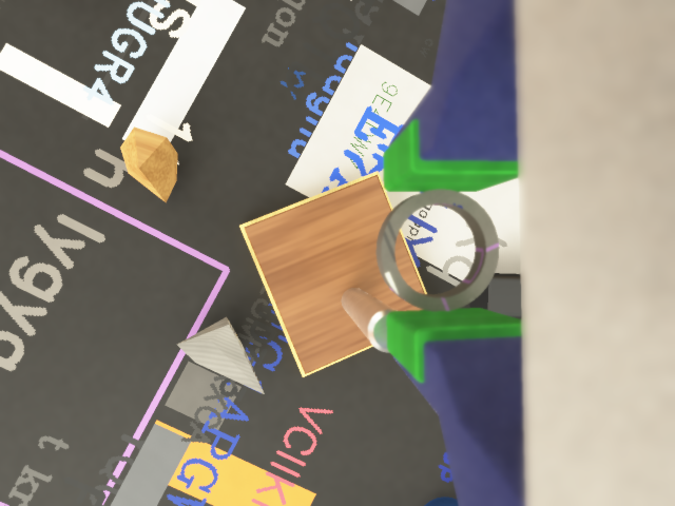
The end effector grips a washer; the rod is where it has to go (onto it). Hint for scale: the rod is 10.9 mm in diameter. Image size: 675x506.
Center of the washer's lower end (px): (432, 250)
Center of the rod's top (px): (390, 331)
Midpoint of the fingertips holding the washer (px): (434, 250)
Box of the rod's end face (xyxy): [373, 314, 407, 349]
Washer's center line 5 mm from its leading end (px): (440, 250)
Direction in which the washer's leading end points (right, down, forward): [-0.12, -0.05, 0.99]
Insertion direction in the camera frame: [-0.10, 0.00, 0.99]
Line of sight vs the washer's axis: 21°
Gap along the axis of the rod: 2 mm
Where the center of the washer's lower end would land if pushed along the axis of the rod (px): (429, 250)
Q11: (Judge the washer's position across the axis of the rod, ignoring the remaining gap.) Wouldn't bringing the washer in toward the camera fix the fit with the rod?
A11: Yes
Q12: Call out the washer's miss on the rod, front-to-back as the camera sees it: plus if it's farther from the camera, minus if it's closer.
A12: +3 mm
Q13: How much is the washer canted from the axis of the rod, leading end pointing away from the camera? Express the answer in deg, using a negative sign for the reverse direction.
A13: -2
